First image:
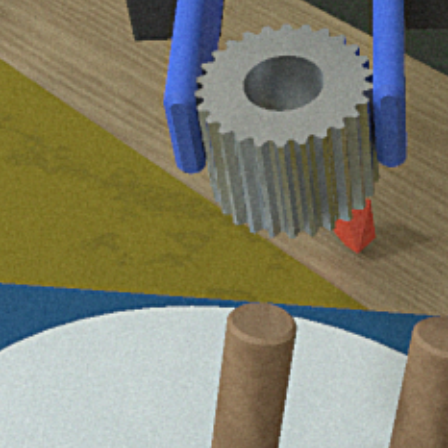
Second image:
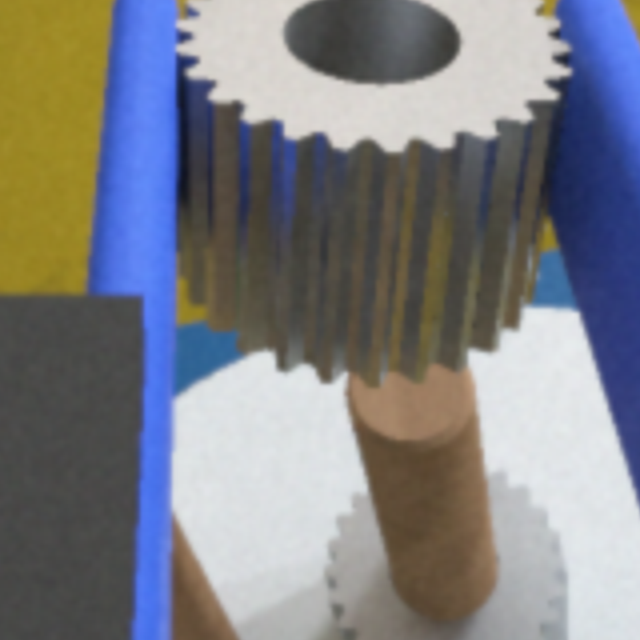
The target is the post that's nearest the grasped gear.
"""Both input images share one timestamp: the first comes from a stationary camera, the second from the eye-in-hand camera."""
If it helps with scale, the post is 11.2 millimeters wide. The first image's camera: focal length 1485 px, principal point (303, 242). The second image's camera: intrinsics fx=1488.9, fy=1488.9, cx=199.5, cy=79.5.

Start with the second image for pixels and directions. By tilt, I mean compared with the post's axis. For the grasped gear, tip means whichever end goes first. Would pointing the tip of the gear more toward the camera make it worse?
Yes

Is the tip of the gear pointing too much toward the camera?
Yes

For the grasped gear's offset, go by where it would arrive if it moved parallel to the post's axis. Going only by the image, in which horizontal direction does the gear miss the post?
Leftward

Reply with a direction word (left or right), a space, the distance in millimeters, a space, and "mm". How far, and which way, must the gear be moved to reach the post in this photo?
right 2 mm

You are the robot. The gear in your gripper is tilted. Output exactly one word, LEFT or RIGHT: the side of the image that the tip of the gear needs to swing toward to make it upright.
RIGHT

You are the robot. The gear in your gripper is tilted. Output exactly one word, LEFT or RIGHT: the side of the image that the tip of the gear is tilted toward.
LEFT

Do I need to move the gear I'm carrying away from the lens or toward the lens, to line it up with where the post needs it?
I need to move it away from the lens.

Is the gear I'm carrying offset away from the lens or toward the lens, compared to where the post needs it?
It's offset toward the lens.

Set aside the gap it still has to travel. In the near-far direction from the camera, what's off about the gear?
It's too near the camera.
